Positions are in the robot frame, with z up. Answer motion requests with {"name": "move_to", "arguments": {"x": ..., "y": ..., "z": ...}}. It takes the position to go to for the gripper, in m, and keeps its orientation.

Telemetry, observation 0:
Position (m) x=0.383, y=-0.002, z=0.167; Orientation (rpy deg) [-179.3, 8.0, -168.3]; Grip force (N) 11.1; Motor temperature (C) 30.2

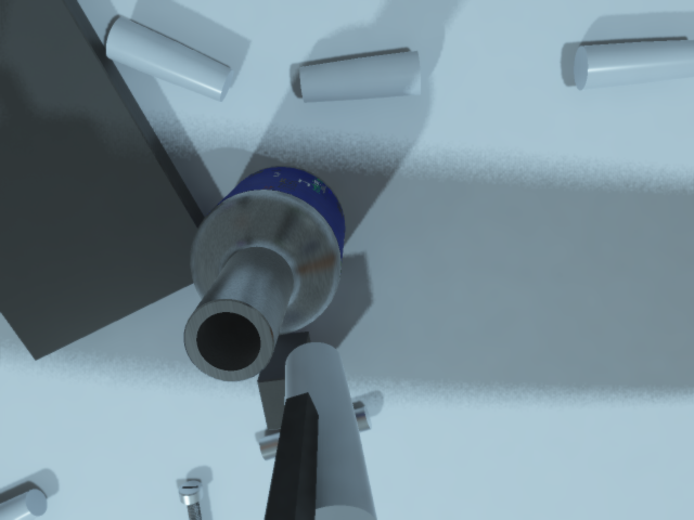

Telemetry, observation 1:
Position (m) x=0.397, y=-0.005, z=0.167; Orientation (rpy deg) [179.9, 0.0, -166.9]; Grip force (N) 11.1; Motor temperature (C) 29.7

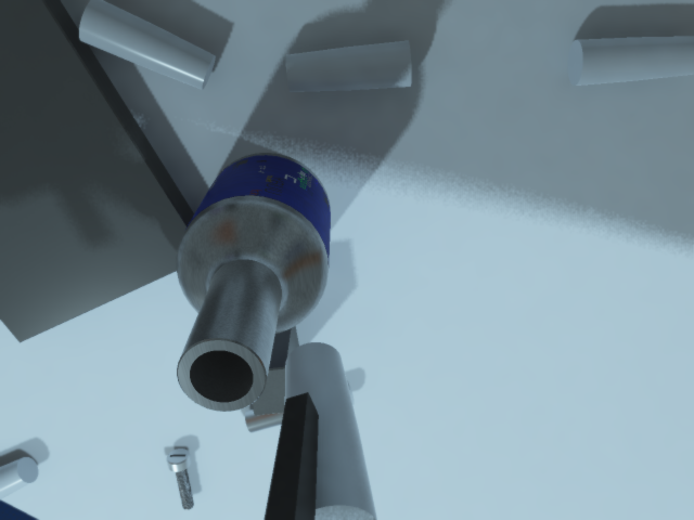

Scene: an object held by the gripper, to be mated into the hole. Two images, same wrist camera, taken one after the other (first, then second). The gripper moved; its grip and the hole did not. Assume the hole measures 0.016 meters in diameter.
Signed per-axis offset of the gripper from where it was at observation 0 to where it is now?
x=0.014, y=-0.003, z=0.000

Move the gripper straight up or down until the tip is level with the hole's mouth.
{"name": "move_to", "arguments": {"x": 0.397, "y": -0.005, "z": 0.158}}
